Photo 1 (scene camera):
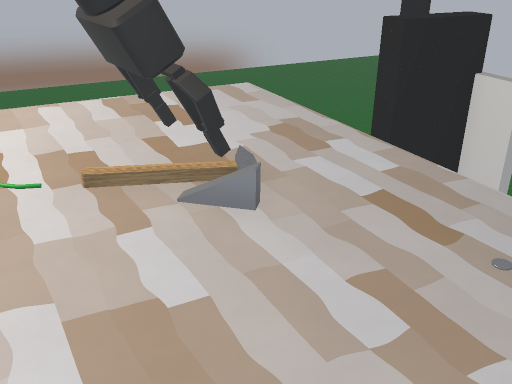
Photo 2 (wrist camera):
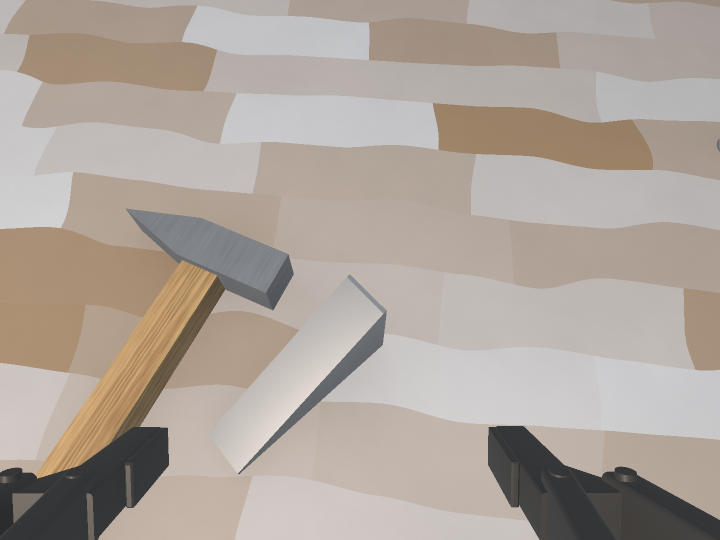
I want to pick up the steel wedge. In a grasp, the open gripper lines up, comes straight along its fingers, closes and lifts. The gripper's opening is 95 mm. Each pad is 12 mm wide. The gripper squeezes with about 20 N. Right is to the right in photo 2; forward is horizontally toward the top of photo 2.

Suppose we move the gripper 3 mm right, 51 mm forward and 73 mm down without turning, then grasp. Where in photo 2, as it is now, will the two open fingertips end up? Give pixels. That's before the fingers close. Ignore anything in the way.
[245, 351] and [448, 351]

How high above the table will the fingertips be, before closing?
16 mm

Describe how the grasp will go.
It's held firmly, and lifts cleanly.

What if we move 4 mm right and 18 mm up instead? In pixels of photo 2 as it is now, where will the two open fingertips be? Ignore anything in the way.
[160, 437] and [516, 436]

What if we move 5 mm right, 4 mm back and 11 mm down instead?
[196, 463] and [498, 462]

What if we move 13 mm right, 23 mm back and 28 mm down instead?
[226, 531] and [517, 530]

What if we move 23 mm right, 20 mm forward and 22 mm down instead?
[264, 394] and [532, 393]

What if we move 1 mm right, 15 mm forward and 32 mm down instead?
[207, 413] and [465, 413]

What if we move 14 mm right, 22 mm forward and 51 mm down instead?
[253, 406] and [488, 405]

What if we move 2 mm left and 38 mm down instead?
[197, 459] and [458, 459]

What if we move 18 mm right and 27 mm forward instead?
[240, 356] and [535, 356]
